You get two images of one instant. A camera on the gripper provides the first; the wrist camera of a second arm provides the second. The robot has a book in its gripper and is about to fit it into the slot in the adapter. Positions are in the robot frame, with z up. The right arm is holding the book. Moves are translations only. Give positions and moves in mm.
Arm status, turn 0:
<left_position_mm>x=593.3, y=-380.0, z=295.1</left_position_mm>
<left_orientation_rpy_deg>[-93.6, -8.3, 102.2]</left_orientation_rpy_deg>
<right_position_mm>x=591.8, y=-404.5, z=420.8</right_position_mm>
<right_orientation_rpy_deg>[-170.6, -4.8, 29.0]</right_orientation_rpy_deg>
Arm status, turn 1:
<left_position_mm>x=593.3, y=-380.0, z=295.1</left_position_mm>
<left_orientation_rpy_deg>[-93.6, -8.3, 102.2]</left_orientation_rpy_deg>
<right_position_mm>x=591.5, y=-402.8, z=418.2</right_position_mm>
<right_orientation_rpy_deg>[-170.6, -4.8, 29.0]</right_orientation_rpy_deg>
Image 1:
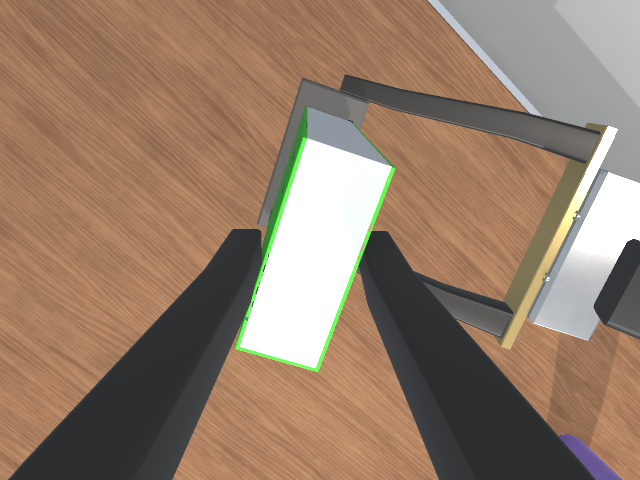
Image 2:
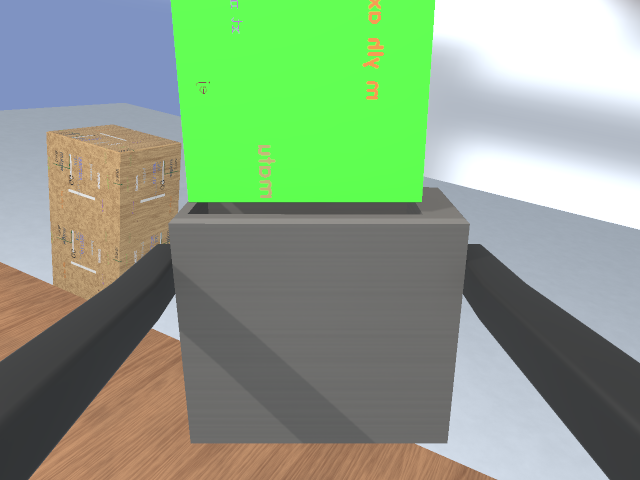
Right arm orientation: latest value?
[-170.6, -4.8, 29.0]
